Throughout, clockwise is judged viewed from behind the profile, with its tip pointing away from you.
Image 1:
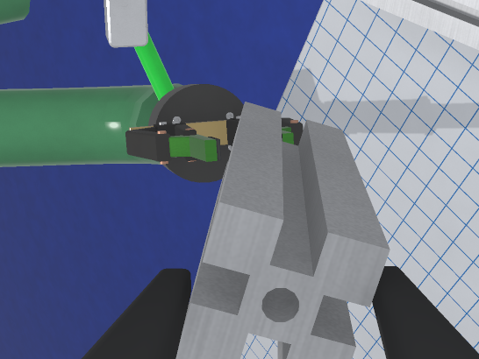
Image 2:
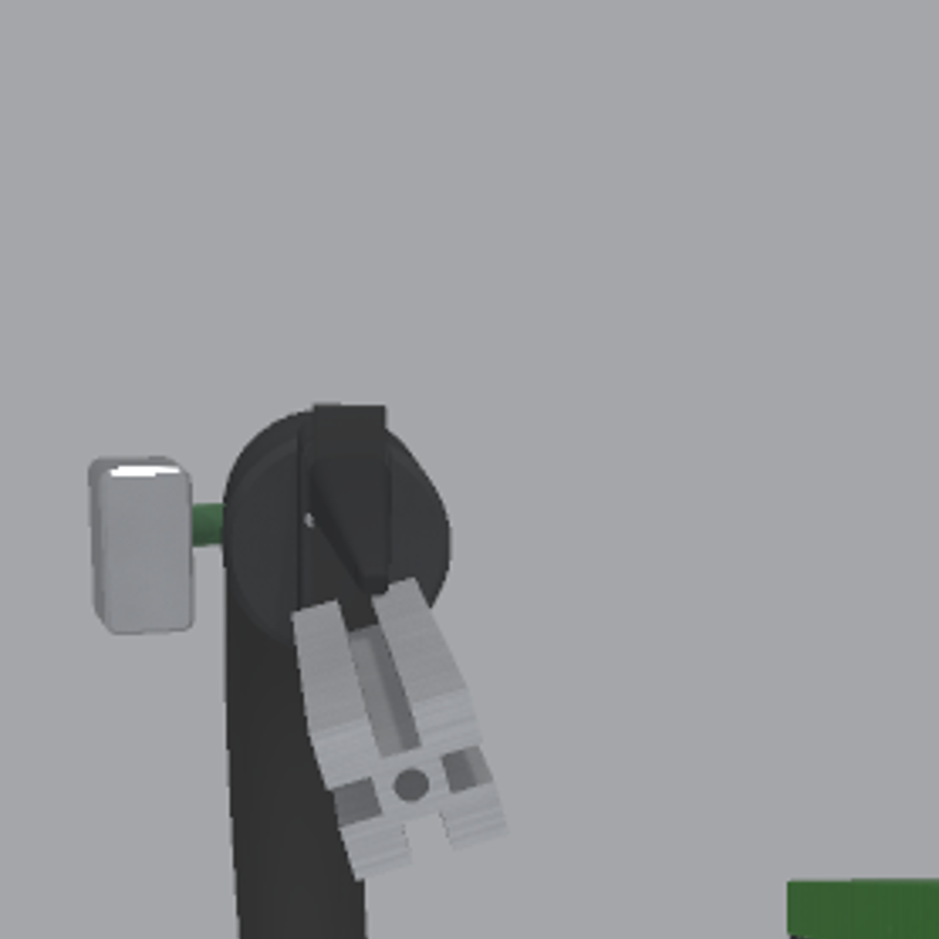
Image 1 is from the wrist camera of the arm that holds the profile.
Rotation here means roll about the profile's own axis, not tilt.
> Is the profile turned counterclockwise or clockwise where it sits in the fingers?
clockwise
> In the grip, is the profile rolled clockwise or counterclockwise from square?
clockwise
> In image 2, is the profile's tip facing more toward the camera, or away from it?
toward
